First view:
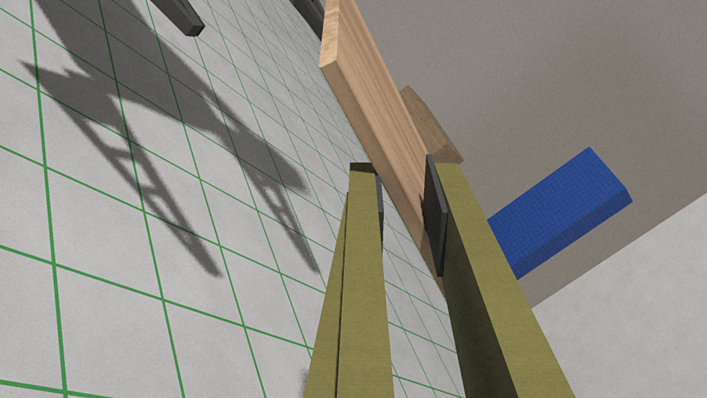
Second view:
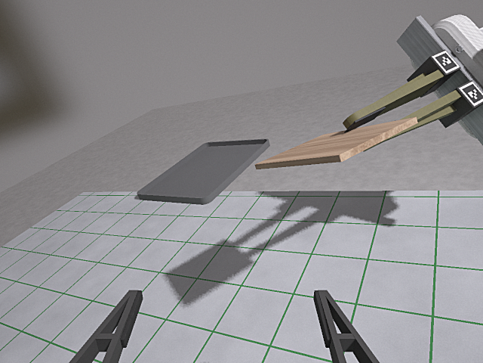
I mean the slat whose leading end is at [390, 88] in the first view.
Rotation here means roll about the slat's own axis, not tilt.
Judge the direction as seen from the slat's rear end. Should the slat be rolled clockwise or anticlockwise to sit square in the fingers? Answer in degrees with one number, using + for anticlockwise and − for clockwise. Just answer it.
-26.4
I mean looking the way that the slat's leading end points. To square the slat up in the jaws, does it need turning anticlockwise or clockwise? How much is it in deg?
26.4 deg clockwise
